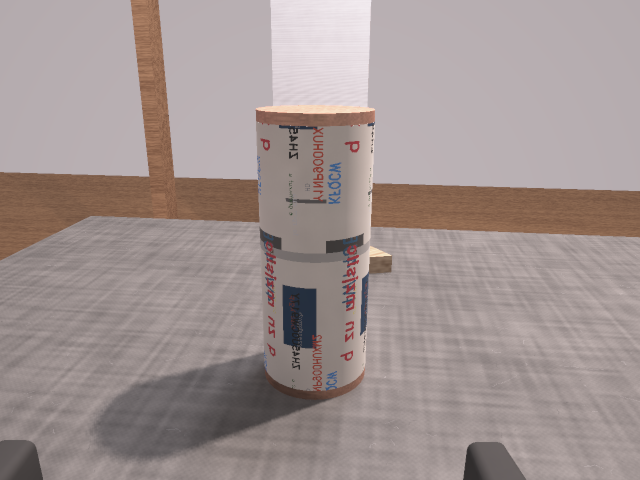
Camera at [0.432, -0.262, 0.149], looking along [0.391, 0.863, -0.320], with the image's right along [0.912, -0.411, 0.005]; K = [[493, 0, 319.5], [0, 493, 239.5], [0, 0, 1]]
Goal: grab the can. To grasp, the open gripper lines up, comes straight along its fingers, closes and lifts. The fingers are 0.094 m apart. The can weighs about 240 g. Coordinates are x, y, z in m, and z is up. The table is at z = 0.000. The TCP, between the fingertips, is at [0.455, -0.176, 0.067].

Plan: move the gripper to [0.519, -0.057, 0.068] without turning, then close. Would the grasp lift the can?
Yes
